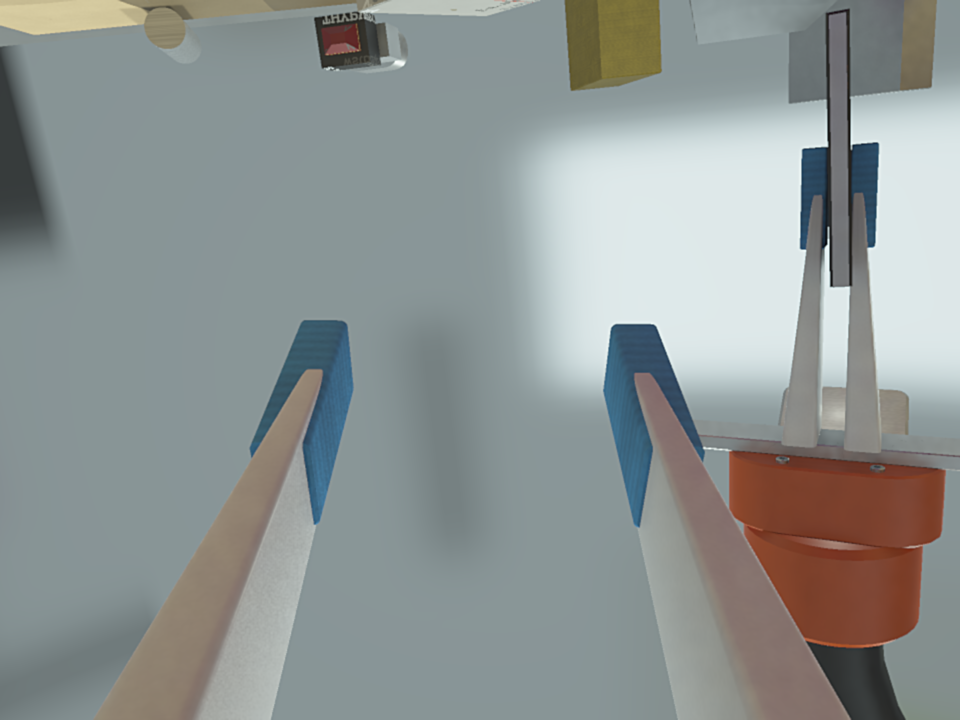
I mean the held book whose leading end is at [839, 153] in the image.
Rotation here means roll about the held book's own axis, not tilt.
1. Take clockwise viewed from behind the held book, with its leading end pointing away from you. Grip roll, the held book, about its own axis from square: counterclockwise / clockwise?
clockwise
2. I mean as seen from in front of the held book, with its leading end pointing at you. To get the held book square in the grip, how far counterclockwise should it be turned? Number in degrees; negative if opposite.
-2.2
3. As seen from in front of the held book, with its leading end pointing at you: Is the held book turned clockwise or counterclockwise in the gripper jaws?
counterclockwise
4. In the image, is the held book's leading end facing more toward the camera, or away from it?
toward
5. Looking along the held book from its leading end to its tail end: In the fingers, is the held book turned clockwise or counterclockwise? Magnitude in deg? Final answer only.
2.2° counterclockwise
